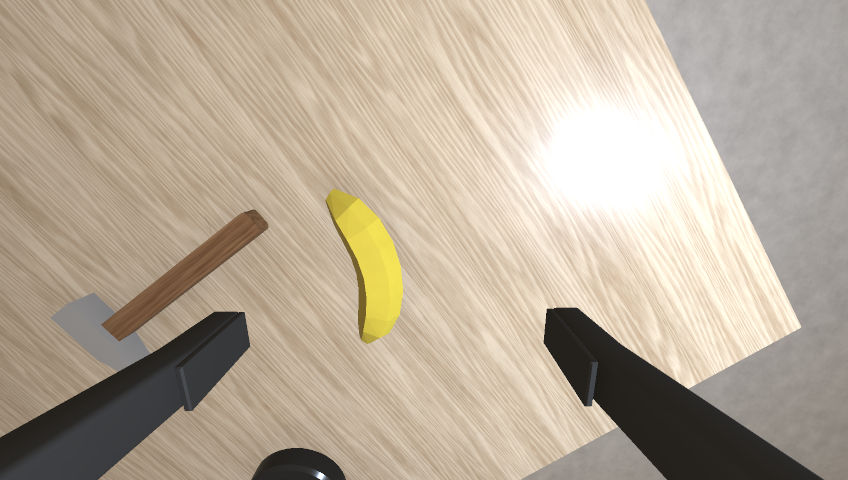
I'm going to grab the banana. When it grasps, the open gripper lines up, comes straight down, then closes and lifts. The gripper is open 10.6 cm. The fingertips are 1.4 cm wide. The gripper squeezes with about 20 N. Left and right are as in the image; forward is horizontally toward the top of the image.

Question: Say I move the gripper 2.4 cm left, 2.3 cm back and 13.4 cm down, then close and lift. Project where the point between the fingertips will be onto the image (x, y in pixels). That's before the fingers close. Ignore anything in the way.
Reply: (380, 265)

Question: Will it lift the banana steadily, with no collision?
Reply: Yes.

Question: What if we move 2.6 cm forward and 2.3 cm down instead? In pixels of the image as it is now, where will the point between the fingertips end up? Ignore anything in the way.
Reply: (399, 241)

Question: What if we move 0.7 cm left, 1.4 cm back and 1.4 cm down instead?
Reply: (382, 341)

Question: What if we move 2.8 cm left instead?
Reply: (317, 327)

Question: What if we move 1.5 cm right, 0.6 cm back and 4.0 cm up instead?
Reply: (444, 433)
